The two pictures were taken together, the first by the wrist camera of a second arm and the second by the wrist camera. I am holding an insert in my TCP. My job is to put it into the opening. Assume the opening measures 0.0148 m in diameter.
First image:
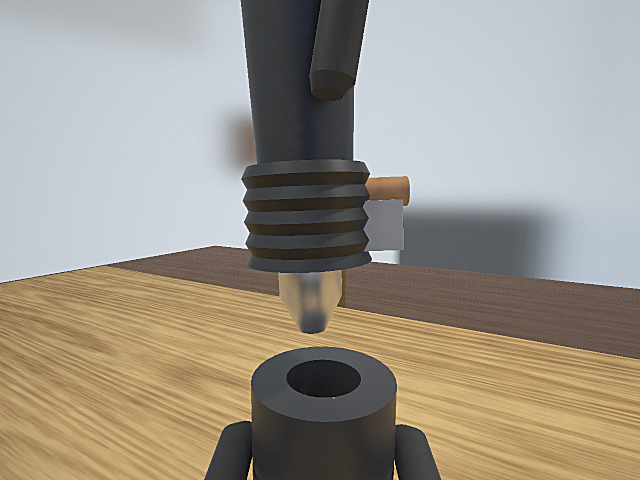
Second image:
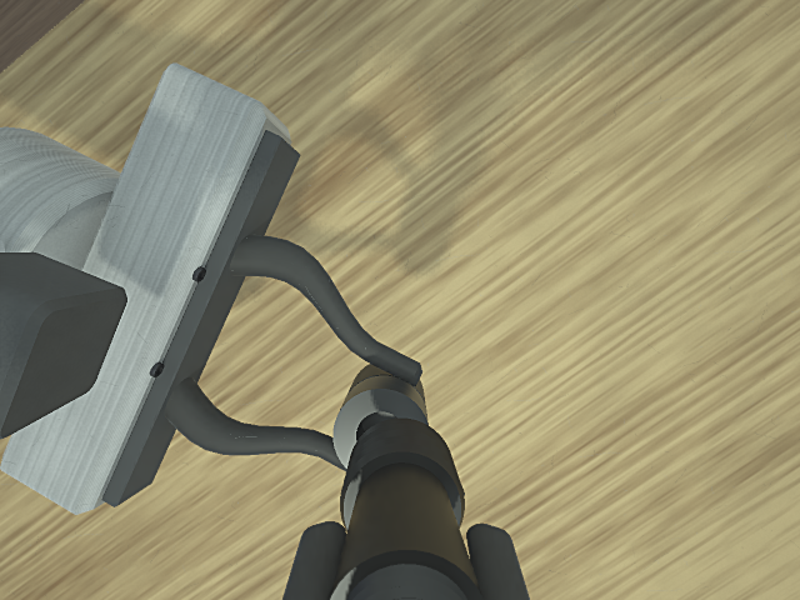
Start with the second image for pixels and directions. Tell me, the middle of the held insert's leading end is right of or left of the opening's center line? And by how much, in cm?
0.56 cm right
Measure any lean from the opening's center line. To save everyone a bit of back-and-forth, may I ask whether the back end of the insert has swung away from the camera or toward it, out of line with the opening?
Toward
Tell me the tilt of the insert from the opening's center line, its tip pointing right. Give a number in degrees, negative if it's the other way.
-1
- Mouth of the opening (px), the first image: (323, 376)
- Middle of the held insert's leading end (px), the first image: (312, 328)
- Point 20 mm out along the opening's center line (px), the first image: (324, 278)
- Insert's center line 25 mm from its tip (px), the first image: (307, 209)
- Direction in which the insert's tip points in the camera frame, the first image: [0.04, 0.99, 0.12]
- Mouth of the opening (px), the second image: (381, 436)
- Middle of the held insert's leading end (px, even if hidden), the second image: (400, 447)
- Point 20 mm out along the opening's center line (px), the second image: (376, 467)
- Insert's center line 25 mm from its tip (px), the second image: (401, 490)
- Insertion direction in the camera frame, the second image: [0.03, -0.08, 1.00]
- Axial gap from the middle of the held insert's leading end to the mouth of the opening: 0.79 cm
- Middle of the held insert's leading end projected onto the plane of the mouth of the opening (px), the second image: (400, 436)
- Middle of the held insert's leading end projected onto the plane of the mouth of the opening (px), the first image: (312, 364)
